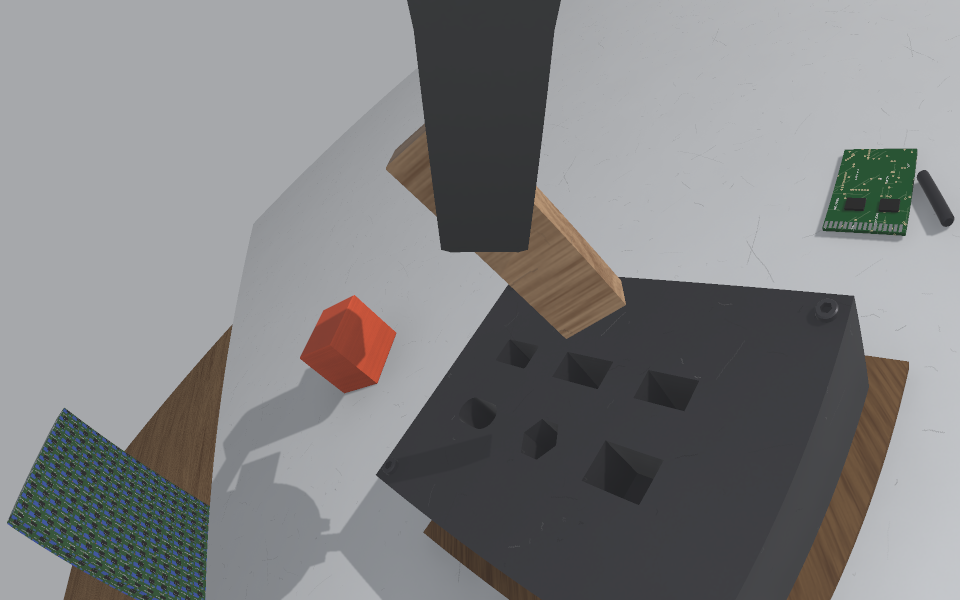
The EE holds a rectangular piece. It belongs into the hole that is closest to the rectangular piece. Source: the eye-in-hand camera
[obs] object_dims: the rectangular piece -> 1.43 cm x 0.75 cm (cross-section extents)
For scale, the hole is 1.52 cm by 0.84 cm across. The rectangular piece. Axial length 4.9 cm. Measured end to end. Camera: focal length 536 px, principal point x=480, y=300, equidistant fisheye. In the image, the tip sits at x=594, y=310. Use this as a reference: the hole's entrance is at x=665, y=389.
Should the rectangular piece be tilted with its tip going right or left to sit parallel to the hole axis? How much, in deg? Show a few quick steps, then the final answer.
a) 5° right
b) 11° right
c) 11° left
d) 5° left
Tip at x=594, y=310
30 mm back along its center line: x=495, y=209
If it were straight, that would be at x=509, y=202
The difference has a component of 14.8 px left
At about 5.76 px/mm, that's 14.8 / 5.76 = 2.6 mm
Its tail end leans asin(2.6 / 30) = 5° that way, so its tip points right
Answer: d

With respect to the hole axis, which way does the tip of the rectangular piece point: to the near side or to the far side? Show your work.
Tip at x=594, y=310
30 mm back along its center line: x=495, y=209
If it were straight, that would be at x=509, y=202
The difference has a component of 4.3 px to the far side
At about 2.36 px/mm, that's 4.3 / 2.36 = 1.8 mm
Its tail end leans asin(1.8 / 30) = 3° that way, so its tip points to the near side
Answer: Near side

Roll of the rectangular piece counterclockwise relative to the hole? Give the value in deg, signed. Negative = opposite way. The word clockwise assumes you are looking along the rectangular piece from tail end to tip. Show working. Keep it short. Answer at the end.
Across its tip, its midline runs from x=566, y=327 to x=624, y=293
Matched to the hole, that would run from x=571, y=309 to x=620, y=312
So it's rolled about 39° counterclockwise
Answer: +39

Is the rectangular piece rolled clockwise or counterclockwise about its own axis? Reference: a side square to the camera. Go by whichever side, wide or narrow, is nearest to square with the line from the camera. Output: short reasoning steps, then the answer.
Across its tip, its midline runs from x=566, y=327 to x=624, y=293
Square to the camera, that would run from x=568, y=335 to x=620, y=285
So it's rolled about 23° clockwise
Answer: Clockwise

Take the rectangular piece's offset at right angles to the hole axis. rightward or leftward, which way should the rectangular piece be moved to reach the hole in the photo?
rightward
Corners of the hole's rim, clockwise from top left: x=648, y=369, x=699, y=380, x=684, y=411, x=633, y=398
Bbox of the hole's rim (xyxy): [633, 369, 699, 411]
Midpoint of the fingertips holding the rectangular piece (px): x=484, y=216
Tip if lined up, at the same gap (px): x=603, y=303
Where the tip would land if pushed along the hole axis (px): x=658, y=395
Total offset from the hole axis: 2.2 mm
